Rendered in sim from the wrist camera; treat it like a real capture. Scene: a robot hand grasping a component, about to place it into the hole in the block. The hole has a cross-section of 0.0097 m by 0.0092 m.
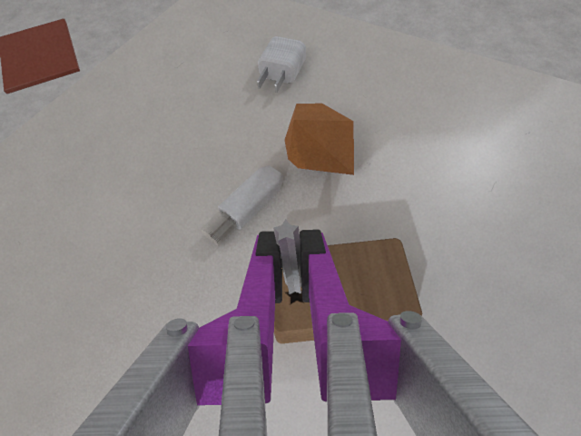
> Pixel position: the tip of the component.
(294, 286)
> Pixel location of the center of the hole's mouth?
(296, 294)
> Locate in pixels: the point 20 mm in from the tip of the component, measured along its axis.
(291, 267)
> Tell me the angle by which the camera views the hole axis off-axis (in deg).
19
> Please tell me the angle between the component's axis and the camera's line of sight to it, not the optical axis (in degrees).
20
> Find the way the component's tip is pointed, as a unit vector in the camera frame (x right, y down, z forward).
[0.08, 0.50, 0.86]
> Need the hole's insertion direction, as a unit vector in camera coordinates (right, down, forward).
[0.05, 0.51, 0.86]
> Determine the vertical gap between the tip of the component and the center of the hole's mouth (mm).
10.3
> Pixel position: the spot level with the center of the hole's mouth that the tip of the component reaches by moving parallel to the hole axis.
(295, 294)
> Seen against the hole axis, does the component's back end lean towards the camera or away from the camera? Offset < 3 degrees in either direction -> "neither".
neither
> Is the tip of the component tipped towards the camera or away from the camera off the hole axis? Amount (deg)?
0 degrees
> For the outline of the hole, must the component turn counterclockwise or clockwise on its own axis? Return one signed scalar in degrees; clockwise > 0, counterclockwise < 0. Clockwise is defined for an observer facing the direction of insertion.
-4
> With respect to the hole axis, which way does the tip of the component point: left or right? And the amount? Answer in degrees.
2 degrees right
